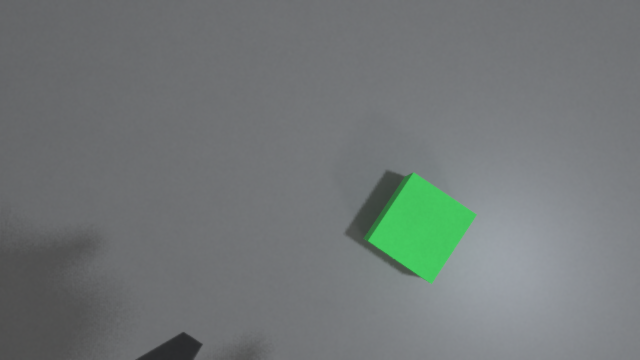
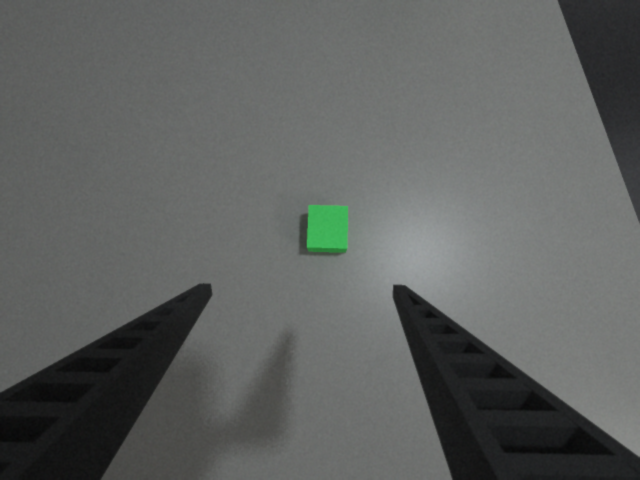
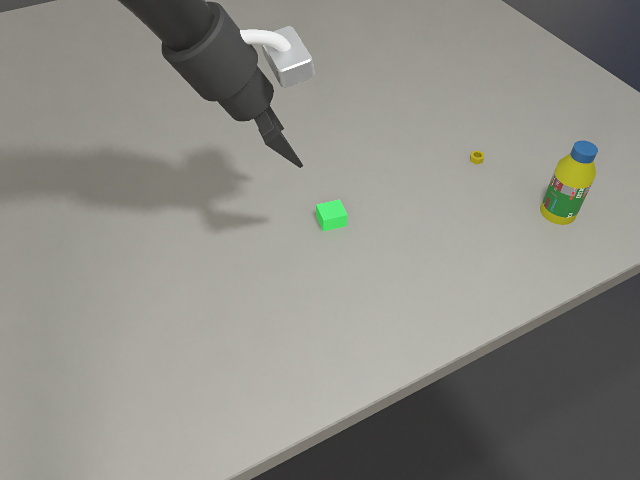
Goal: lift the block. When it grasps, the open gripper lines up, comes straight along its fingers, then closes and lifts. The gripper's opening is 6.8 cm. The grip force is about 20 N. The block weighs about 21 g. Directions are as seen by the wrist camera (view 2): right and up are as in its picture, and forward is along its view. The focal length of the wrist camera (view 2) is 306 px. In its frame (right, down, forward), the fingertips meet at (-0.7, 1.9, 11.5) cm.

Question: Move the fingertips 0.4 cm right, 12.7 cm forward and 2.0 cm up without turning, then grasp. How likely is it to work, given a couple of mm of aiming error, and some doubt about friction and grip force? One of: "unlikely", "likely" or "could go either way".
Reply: likely
